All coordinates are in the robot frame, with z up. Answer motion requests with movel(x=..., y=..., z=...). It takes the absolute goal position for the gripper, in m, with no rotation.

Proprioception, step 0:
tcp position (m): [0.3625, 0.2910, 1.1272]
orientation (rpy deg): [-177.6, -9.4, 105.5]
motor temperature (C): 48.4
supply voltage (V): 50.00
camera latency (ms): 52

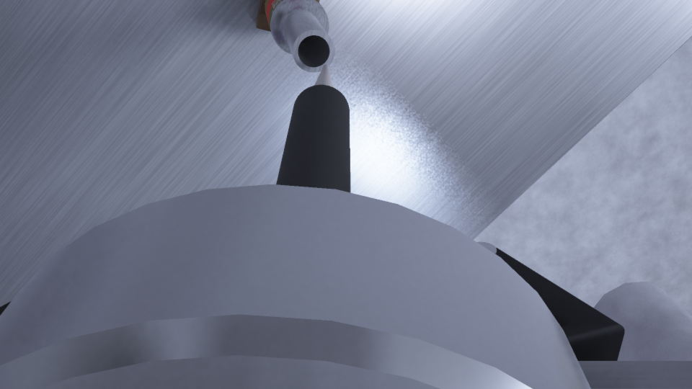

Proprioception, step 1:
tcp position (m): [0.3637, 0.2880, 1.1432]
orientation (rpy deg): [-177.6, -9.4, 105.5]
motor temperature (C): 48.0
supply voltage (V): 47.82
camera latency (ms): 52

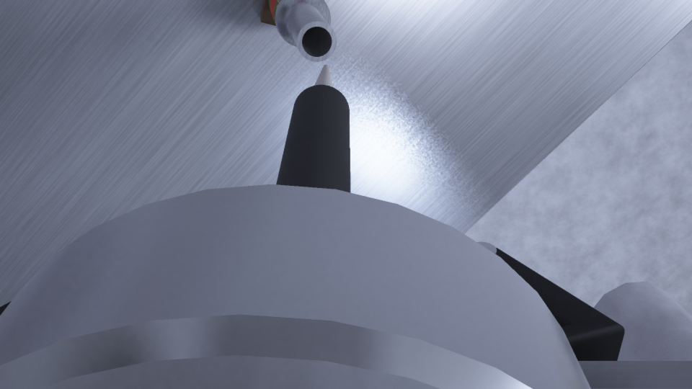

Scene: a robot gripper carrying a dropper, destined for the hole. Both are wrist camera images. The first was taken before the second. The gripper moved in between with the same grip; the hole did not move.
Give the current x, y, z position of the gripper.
[0.3637, 0.2880, 1.1432]
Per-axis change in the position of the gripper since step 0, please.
[0.0012, -0.0030, 0.0160]
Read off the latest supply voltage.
47.82 V
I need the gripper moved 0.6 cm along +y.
movel(x=0.3637, y=0.2940, z=1.1432)
